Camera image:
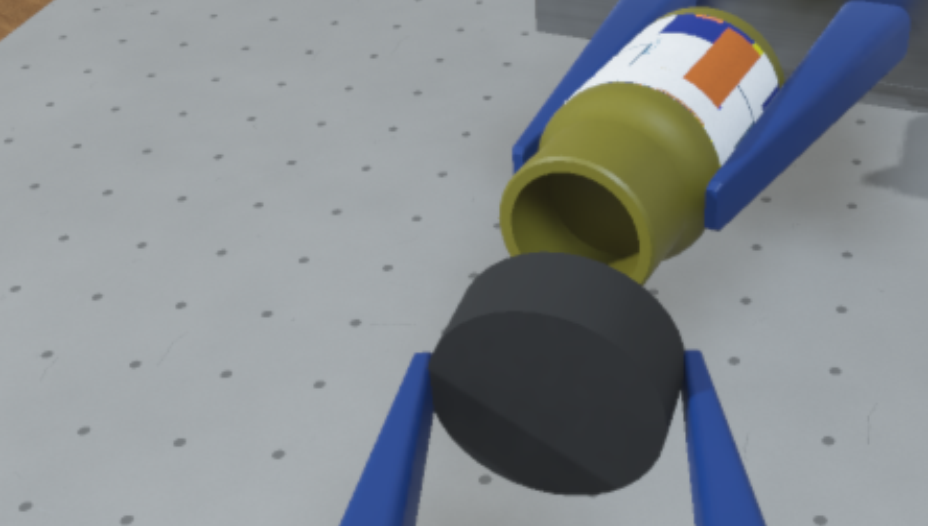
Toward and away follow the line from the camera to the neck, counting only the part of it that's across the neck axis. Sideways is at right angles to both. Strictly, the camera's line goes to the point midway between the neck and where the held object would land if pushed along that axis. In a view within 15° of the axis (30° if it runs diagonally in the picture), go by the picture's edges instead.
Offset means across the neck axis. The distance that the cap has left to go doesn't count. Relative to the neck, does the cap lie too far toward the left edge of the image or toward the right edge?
It lies too far toward the right edge.
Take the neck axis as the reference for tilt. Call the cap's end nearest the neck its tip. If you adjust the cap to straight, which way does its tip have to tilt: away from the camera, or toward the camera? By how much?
Away from the camera, 2 degrees
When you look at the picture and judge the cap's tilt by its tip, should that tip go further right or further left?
The tip should go further right.
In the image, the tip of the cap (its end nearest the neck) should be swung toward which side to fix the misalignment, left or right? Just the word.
right
